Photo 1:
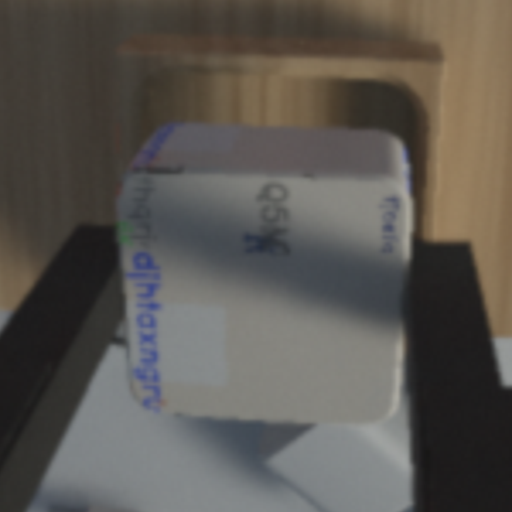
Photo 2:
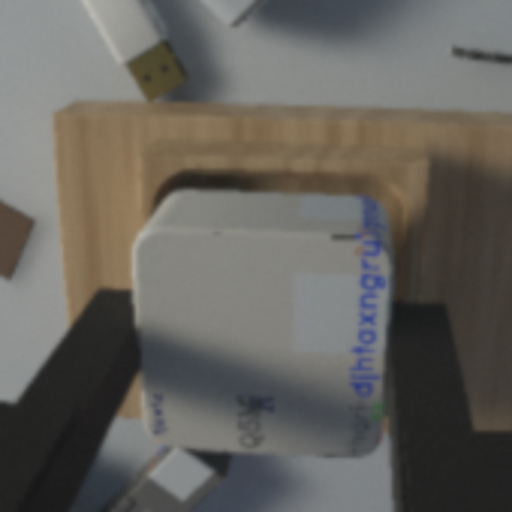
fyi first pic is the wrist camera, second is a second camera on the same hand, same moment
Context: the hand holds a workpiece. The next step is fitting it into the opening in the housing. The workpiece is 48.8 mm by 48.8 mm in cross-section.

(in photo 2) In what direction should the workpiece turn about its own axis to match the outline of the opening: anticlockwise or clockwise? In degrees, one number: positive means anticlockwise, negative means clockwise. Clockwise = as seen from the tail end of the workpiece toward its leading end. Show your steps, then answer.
Across its leading end, its midline runs from [167, 293] to [381, 303]
Matched to the opening, that would run from [167, 293] to [381, 303]
So it's rolled about 0°
Answer: 0

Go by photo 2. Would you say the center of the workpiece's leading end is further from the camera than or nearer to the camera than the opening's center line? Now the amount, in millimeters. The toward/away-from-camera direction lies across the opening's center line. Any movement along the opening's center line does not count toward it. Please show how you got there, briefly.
Photo 2: leading end at [273, 298], opening at [280, 295]
Photo 1: leading end at [275, 245], opening at [276, 211]
Let g be the gap along the axis, d the offset away from photo 2's camera, and s the offset to the right in photo 2
s ≈ -1.4 mm
In photo 2 it looks 1.1 mm out along the axis: 0.41 g + 0.91 d + 0.01 s = 1.1
In photo 1 it looks 6.3 mm out along the axis: 0.39 g - 0.92 d + 0.02 s = 6.3
Solving: g = 9.3 mm, d = -3.0 mm
Answer: nearer, 3.0 mm

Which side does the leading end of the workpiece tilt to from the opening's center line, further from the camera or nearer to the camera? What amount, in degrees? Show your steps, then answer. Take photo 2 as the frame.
If it were straight, the workpiece would be seen about 25° from end-on
It's seen about 25° from end-on
Its tail end leans 25 - 25 = 0°
Answer: 0 degrees
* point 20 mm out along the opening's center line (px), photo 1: [265, 253]
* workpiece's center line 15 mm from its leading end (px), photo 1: [267, 279]
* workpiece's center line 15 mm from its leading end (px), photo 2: [266, 328]
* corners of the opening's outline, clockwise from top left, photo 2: [158, 175], [408, 183], [393, 403], [168, 391]
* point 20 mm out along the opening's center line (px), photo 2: [272, 333]
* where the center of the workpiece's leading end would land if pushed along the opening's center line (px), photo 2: [277, 282]
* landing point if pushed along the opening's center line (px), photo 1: [279, 226]
